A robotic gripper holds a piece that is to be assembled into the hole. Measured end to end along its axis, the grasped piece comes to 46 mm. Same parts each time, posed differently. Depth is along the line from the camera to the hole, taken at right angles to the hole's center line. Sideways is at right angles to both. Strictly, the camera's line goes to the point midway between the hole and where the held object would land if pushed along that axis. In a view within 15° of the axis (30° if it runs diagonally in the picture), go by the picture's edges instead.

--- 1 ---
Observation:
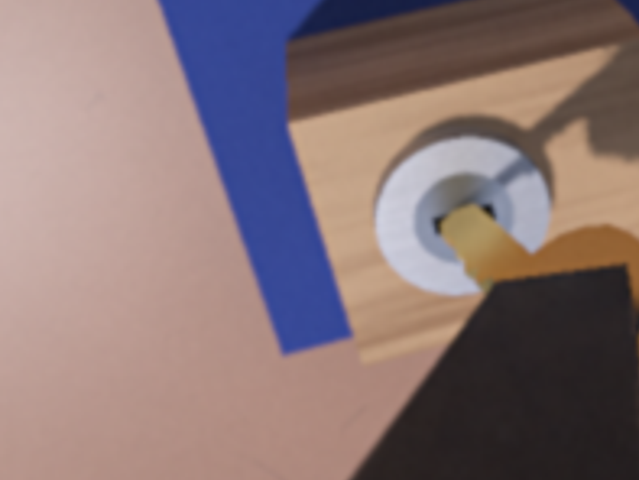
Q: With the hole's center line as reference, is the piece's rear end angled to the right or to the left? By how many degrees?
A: Right, 15°
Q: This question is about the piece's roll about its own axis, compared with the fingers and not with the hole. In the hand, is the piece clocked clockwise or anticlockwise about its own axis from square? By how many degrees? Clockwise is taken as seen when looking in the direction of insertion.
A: Anticlockwise, 29°
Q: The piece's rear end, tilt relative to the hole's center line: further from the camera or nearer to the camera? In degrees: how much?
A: Nearer, 1°
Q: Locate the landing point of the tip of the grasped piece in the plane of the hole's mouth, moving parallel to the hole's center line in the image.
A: (450, 220)

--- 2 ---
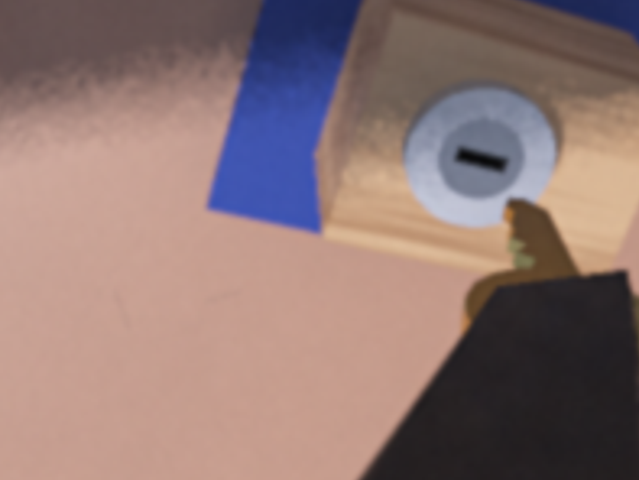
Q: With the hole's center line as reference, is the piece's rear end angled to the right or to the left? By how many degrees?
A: Right, 1°
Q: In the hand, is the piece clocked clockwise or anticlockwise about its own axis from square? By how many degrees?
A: Clockwise, 24°
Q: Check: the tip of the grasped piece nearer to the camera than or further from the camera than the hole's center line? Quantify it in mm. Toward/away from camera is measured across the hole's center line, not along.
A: Nearer, 3.9 mm
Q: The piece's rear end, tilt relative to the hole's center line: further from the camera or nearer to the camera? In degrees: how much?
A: 0°
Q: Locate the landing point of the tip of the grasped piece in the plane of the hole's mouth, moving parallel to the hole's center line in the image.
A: (485, 133)

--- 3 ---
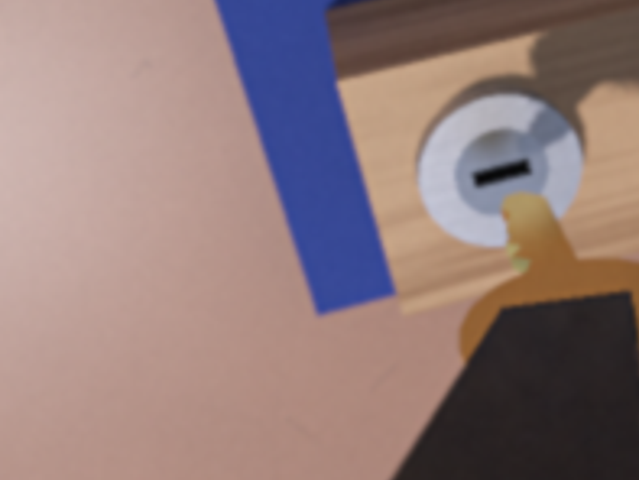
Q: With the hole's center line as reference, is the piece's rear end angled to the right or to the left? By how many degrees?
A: 0°
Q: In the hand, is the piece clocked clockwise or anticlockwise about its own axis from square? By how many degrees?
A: 0°
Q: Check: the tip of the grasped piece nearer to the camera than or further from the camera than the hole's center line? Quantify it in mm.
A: 0.0 mm
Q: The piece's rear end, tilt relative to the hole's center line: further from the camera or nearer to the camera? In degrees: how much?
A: 0°
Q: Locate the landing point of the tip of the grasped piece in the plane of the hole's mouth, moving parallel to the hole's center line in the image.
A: (502, 173)

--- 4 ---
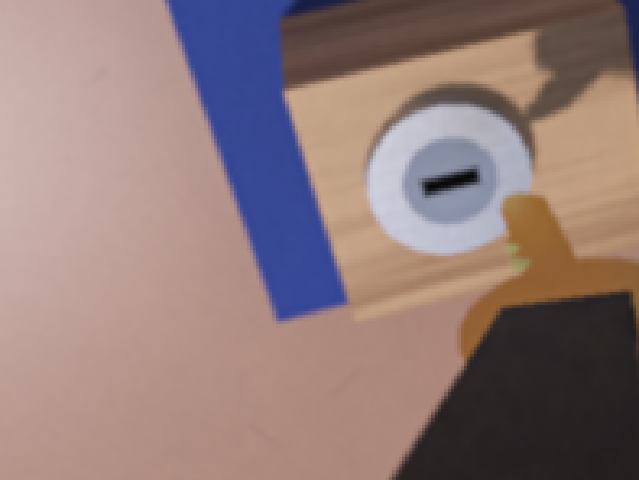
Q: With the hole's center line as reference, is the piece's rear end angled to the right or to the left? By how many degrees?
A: 0°
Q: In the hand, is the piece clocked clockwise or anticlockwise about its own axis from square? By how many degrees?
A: 0°
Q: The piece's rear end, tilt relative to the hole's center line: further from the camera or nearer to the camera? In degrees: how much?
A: 0°
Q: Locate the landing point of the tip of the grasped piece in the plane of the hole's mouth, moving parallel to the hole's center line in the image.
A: (498, 167)

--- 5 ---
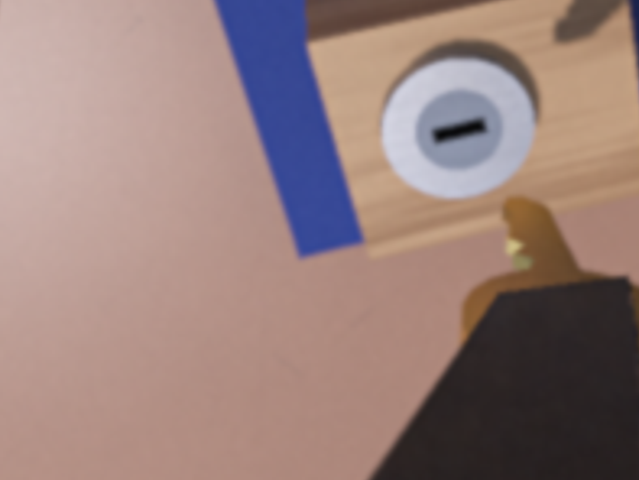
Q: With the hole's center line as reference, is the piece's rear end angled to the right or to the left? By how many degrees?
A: Right, 2°
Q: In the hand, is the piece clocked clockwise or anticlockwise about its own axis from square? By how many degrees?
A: Clockwise, 17°
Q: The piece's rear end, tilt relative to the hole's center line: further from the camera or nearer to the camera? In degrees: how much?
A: Nearer, 2°
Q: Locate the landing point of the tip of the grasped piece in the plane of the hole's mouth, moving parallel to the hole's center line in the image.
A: (486, 123)

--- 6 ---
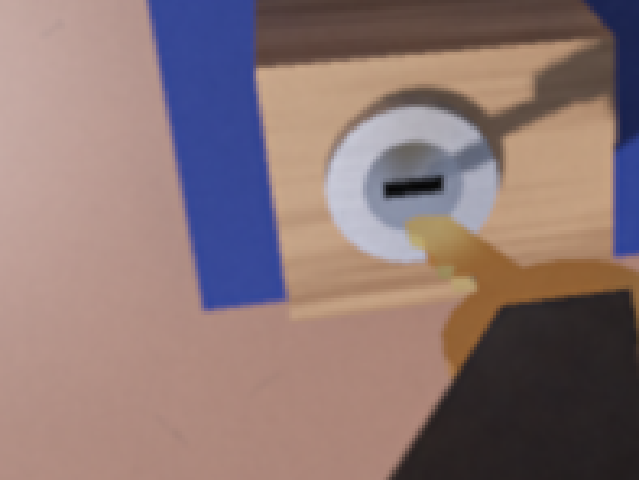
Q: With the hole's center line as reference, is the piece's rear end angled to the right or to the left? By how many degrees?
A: Right, 22°
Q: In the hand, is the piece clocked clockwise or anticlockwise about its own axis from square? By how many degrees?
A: Clockwise, 2°
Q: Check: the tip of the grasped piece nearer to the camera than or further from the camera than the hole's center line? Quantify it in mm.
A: Further, 0.9 mm
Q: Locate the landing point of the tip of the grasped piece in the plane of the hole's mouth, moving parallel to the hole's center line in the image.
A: (405, 195)

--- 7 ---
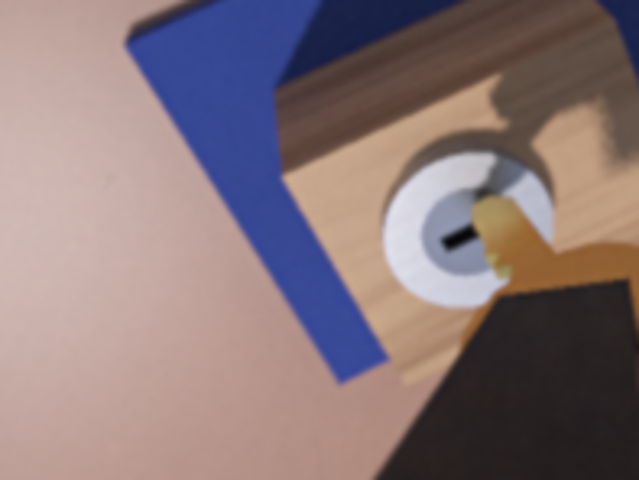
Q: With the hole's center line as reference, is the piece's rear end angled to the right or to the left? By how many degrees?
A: Right, 5°
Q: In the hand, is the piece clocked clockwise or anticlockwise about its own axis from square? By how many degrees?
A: Anticlockwise, 14°
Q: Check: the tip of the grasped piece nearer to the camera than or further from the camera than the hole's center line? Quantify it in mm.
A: Nearer, 3.6 mm
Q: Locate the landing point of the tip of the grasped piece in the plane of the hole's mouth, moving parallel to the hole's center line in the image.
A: (481, 202)

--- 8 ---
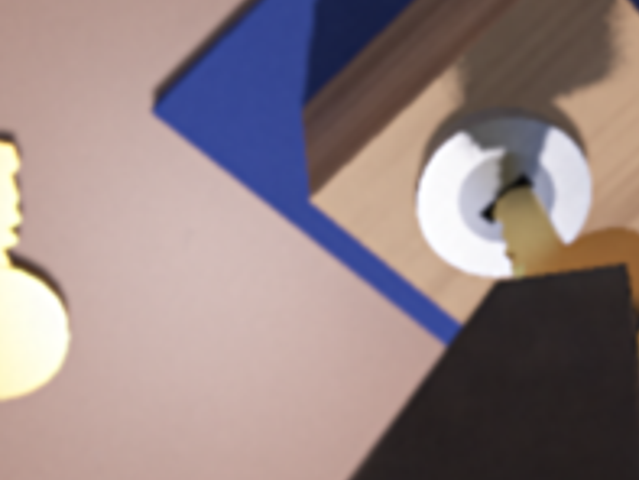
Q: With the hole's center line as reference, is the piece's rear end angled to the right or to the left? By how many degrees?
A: Right, 2°
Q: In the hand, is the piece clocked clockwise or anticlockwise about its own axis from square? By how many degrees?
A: Anticlockwise, 29°
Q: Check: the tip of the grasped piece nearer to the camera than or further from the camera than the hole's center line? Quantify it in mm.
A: Further, 0.3 mm
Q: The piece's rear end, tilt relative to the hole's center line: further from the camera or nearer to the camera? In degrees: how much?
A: Nearer, 1°
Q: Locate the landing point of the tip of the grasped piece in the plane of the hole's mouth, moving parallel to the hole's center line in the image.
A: (507, 200)
